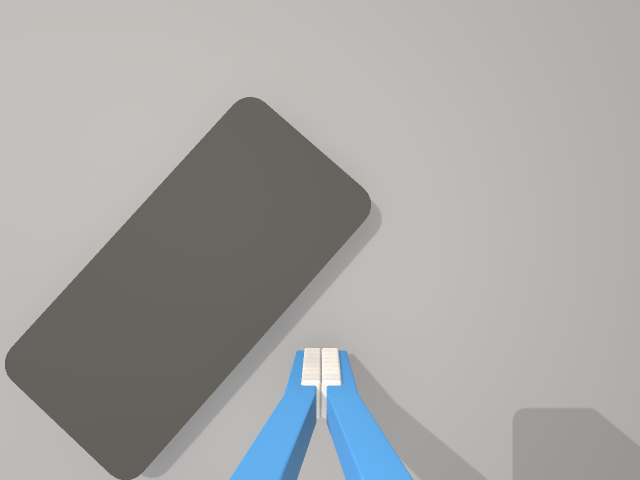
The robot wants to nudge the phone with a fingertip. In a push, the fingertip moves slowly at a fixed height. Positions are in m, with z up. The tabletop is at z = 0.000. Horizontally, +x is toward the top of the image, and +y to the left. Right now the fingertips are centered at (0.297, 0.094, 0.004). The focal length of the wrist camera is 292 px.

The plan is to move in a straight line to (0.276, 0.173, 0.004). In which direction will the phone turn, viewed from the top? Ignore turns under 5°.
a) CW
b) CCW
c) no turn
a
